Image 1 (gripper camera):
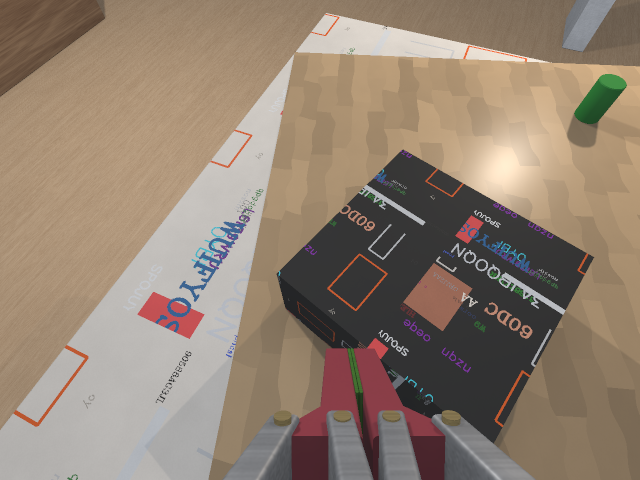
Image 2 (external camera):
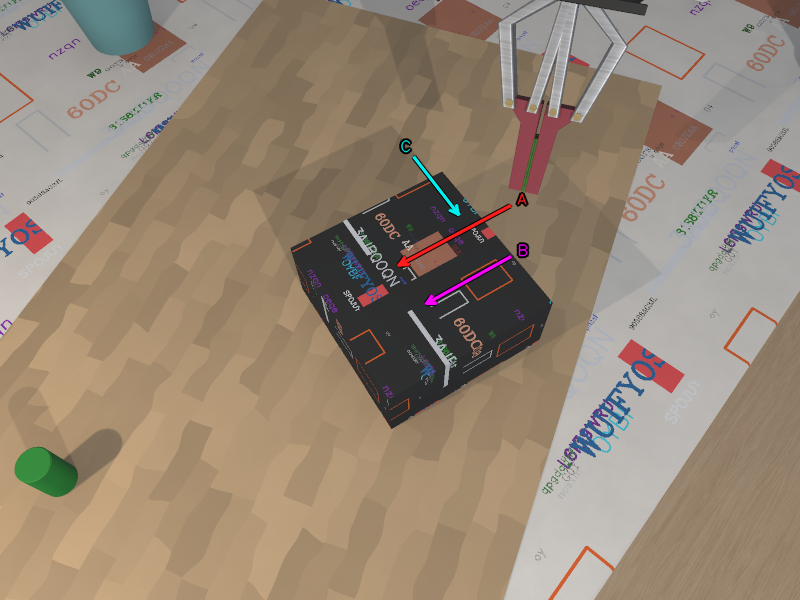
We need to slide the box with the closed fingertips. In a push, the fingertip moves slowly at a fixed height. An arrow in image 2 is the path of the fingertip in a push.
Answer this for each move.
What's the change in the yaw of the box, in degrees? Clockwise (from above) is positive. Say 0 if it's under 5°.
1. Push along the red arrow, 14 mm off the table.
-29
